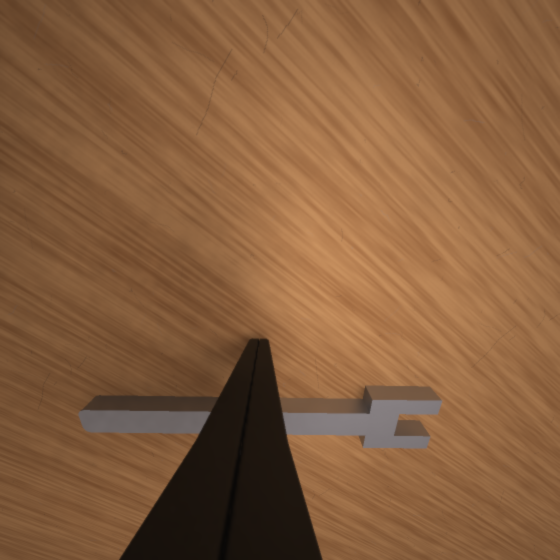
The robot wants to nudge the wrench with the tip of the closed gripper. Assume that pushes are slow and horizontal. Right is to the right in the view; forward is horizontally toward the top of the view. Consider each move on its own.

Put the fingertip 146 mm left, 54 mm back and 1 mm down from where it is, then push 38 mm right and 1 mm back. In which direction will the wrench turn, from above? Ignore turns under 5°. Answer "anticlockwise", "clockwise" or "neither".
neither

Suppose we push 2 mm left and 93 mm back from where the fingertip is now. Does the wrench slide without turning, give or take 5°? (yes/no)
no

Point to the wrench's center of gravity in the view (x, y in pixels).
(275, 415)
